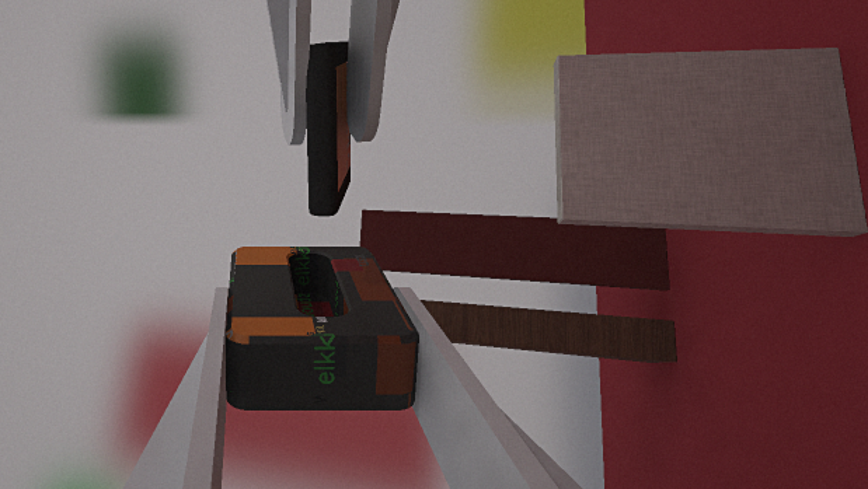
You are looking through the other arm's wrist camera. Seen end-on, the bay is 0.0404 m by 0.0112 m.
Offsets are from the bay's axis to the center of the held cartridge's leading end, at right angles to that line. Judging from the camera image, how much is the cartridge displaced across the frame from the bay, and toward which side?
3.4 mm toward the right
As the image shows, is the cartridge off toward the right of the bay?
Yes
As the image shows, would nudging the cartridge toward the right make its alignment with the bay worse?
Yes
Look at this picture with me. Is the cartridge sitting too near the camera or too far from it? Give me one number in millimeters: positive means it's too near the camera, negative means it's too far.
-10.9 mm
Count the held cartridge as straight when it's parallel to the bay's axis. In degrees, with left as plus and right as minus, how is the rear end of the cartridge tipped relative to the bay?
+3°
